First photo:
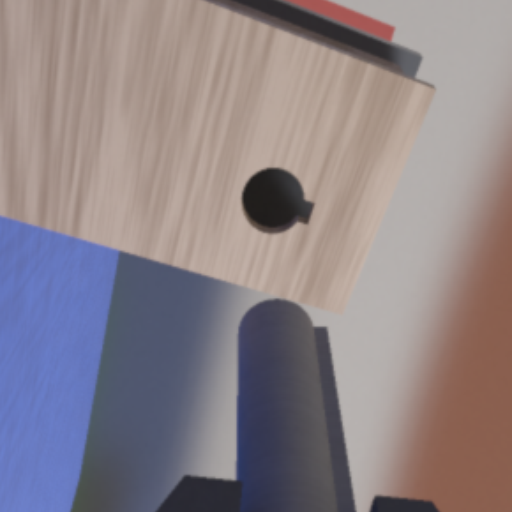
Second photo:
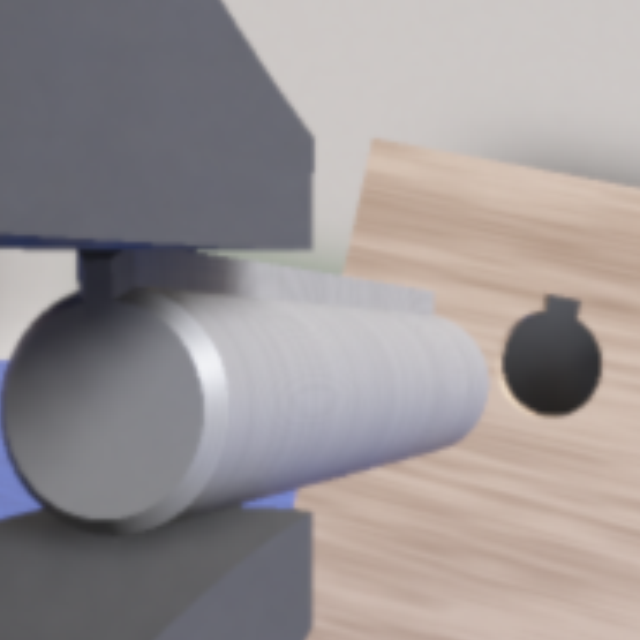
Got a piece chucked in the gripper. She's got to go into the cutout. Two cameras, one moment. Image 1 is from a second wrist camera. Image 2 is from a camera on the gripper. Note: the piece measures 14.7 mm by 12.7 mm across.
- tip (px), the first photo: [275, 332]
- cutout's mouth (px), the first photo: [273, 201]
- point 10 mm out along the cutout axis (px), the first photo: [274, 219]
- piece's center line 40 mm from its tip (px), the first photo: [285, 491]
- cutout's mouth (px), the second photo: [548, 364]
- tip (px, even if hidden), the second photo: [423, 383]
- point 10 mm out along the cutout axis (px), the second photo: [535, 365]
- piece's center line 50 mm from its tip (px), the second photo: [196, 401]
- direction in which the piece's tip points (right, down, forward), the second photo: [0.23, 0.05, 0.97]
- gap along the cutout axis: 60 mm
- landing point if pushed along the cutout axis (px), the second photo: [540, 373]
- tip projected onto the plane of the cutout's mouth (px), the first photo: [267, 196]
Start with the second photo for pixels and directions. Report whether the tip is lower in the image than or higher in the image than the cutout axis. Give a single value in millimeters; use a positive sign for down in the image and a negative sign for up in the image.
1
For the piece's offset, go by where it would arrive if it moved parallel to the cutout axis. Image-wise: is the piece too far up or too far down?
Too far down
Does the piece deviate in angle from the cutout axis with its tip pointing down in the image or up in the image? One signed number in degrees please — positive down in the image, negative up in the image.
0.0
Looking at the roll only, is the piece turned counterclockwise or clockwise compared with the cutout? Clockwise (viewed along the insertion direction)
counterclockwise
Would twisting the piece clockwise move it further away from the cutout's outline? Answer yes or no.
No
